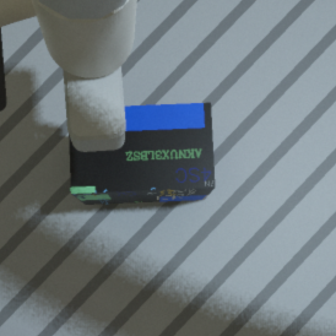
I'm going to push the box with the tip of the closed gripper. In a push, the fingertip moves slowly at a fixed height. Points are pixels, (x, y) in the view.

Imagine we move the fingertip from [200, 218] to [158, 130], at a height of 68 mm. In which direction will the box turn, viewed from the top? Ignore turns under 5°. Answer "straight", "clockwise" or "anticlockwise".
anticlockwise
